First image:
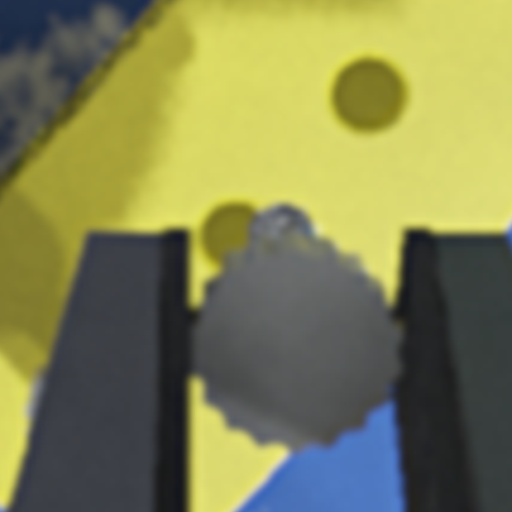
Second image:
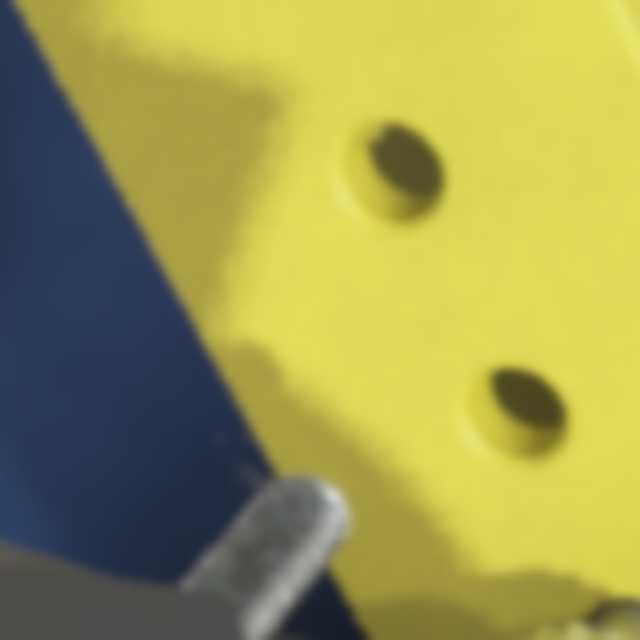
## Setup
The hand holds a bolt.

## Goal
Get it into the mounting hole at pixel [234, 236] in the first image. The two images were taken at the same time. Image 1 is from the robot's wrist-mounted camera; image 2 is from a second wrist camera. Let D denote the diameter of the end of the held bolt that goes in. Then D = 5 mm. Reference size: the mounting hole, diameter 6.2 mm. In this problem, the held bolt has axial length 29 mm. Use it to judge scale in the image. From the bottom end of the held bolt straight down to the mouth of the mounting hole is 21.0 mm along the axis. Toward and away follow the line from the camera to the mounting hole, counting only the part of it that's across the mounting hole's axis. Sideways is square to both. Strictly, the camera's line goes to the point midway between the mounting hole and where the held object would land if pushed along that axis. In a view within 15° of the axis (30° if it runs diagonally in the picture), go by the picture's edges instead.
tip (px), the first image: (283, 233)
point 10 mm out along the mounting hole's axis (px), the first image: (237, 266)
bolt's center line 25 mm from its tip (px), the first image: (292, 330)
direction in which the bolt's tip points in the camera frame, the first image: [0.02, -0.22, 0.97]
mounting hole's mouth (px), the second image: (513, 417)
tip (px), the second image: (306, 512)
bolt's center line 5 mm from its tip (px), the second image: (266, 561)
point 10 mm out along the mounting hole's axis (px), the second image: (451, 499)
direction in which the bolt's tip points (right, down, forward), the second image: [0.52, -0.55, 0.65]
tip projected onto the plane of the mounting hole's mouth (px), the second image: (451, 339)
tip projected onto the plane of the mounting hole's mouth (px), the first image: (271, 176)
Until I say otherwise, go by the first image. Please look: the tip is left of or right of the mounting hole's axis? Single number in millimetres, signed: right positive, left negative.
3
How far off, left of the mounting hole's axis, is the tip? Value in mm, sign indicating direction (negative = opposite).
-3
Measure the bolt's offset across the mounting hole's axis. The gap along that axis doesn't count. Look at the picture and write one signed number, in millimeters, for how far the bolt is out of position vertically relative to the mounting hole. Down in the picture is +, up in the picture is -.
-5 mm
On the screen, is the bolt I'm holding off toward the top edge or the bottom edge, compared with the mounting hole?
top
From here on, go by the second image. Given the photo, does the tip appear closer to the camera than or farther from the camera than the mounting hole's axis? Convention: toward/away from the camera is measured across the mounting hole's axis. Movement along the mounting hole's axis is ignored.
closer
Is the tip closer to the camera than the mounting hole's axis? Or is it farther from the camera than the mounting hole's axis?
closer
